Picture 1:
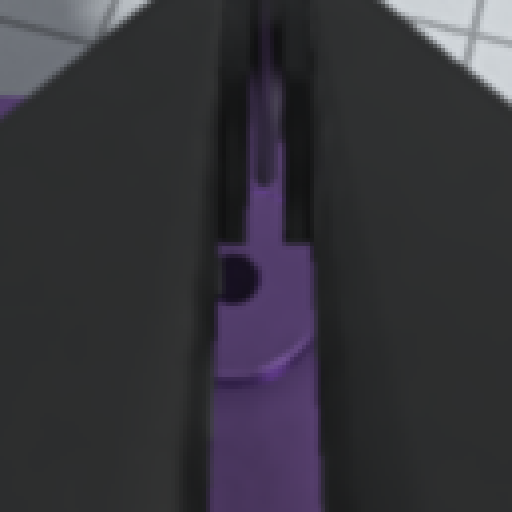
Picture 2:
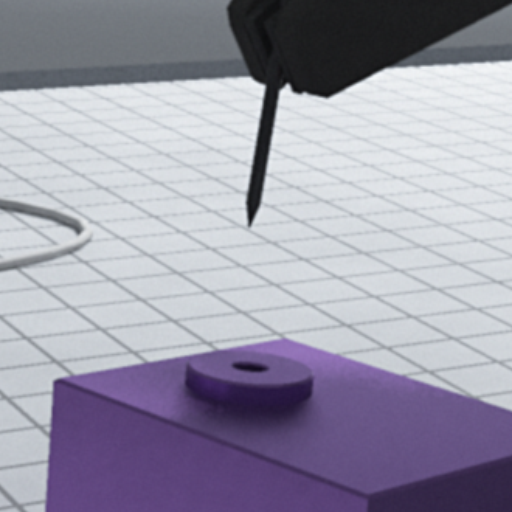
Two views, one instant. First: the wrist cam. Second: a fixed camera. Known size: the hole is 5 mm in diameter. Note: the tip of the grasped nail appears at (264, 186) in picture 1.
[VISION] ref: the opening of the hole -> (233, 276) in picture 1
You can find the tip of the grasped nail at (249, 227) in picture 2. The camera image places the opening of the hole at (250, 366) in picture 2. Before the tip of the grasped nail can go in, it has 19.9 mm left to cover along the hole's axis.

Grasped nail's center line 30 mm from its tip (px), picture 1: (265, 42)
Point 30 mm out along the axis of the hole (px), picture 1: (227, 127)
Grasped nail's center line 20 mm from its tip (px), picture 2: (272, 88)
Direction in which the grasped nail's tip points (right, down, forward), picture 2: [-0.17, 0.97, 0.18]
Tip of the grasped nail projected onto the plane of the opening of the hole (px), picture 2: (237, 361)
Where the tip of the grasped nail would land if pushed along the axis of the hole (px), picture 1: (264, 279)
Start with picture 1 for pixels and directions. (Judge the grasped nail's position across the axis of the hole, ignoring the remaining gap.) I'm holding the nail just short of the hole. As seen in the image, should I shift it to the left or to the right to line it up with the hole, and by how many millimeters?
To the left, 3.0 mm
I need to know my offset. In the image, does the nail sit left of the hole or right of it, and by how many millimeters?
Right of it, 3.0 mm
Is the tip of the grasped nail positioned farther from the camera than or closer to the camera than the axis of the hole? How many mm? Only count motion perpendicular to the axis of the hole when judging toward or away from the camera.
Closer, 0.3 mm
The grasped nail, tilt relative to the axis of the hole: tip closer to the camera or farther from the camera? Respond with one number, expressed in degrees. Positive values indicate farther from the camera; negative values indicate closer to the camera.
7
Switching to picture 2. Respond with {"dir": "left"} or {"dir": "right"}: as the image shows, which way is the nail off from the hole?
{"dir": "left"}
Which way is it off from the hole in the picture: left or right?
Left
